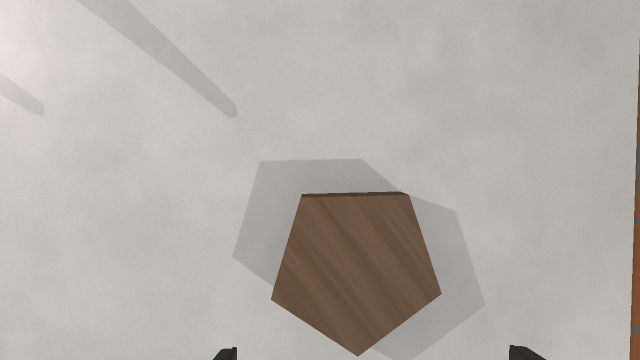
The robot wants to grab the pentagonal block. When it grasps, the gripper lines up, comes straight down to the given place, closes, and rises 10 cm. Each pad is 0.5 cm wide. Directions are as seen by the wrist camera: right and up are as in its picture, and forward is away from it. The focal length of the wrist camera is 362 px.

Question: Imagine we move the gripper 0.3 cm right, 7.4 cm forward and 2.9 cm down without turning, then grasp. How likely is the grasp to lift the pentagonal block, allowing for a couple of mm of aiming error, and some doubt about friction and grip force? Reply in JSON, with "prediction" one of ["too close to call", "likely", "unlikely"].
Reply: {"prediction": "unlikely"}

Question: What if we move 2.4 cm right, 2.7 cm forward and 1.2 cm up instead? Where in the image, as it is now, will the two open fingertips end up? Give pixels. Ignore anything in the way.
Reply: (318, 289) and (534, 288)

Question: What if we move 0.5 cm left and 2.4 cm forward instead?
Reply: (238, 323) and (461, 321)
